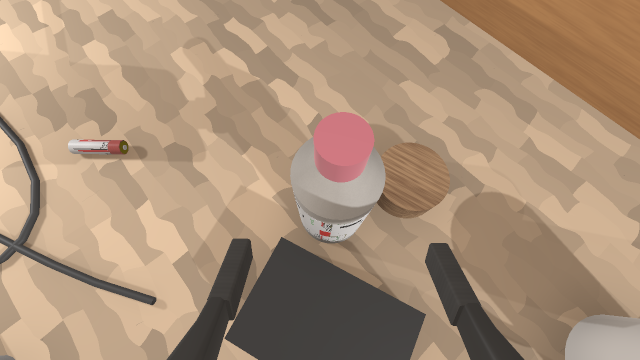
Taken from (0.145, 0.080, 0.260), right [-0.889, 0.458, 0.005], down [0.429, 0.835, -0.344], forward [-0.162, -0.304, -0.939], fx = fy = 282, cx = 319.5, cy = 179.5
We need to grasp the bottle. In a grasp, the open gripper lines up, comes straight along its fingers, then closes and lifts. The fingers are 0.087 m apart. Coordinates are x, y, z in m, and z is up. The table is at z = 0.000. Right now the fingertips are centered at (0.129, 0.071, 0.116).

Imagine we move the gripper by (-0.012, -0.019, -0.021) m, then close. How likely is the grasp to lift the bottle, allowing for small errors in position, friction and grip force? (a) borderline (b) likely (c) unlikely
c

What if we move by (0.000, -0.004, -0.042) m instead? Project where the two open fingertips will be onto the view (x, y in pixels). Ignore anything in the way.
(263, 249) and (399, 253)

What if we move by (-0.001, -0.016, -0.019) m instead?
(251, 226) and (401, 230)

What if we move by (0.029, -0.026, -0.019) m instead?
(195, 234) and (346, 237)

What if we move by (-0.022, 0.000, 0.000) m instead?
(292, 228) and (463, 231)
